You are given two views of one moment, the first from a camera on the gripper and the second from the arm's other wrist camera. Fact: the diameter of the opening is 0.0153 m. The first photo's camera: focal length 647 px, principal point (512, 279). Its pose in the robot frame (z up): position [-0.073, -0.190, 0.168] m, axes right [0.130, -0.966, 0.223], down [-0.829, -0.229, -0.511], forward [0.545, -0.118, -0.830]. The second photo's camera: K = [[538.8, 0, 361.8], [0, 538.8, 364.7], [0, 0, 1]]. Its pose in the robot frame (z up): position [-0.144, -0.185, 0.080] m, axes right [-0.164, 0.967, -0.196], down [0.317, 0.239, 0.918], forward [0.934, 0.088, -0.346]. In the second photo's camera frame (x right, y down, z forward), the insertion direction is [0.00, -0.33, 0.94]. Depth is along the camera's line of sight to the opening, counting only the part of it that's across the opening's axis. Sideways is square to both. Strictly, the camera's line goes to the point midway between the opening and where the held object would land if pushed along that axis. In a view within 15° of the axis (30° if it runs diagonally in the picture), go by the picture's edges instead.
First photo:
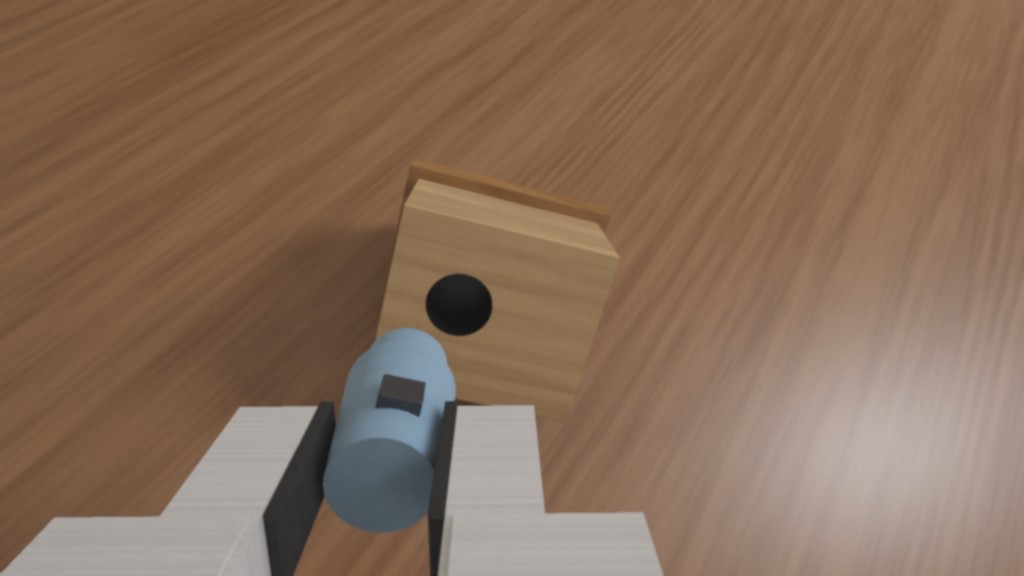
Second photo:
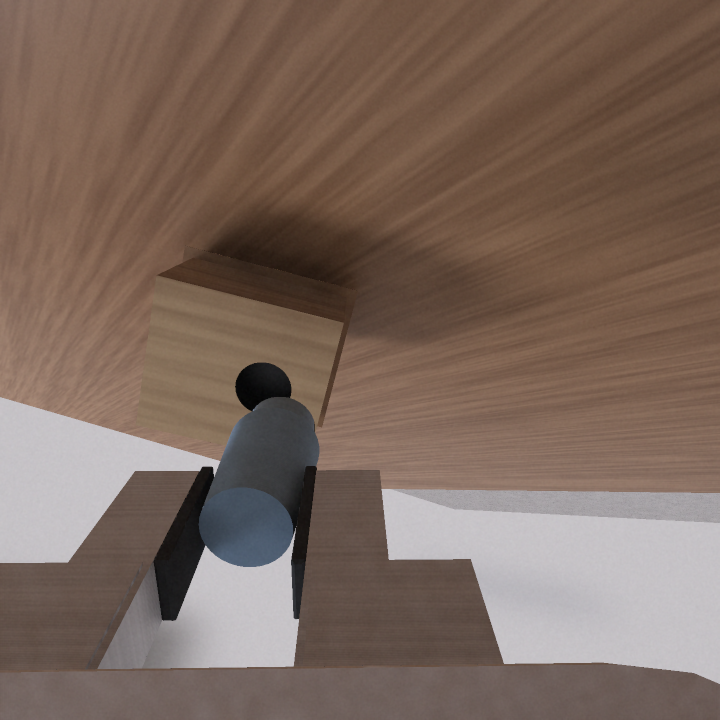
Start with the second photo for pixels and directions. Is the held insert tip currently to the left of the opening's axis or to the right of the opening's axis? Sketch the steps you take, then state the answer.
Tip at (282, 426), opening at (263, 388)
Gap along the axis ≈ 26.3 mm
Pushed straight in, it lands at (295, 384)
Its miss has a component of 28.2 px right
Scale that way ≈ 3.7 px/mm
Offset = 28.2 / 3.7 = 7.6 mm
Answer: Right
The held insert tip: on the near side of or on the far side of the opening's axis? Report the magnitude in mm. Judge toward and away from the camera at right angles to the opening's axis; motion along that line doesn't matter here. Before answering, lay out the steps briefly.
The second photo: tip at (282, 426), opening at (263, 388)
The first photo: tip at (407, 363), opening at (459, 305)
Let g be the gap along the axis, d the offset away from the second photo's camera, and s the offset to the right in the second photo
s ≈ 7.6 mm
In the second photo it looks 6.0 mm out along the axis: 0.4 g + 0.91 d - 0.06 s = 6.0
In the first photo it looks 11.9 mm out along the axis: 0.36 g - 0.9 d - 0.24 s = 11.9
Solving: g = 26.6 mm, d = -4.6 mm
Answer: Near side, 4.6 mm
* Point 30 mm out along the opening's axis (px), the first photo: (452, 364)
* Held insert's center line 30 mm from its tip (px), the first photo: (387, 454)
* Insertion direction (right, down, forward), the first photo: [-0.04, -0.32, 0.95]
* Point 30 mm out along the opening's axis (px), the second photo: (240, 439)
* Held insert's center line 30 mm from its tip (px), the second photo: (255, 502)
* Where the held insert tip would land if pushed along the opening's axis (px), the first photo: (420, 311)
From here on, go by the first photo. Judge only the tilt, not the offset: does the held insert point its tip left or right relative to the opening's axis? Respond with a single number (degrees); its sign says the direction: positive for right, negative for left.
-1
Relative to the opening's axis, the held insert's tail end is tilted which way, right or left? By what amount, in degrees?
Right, 1°
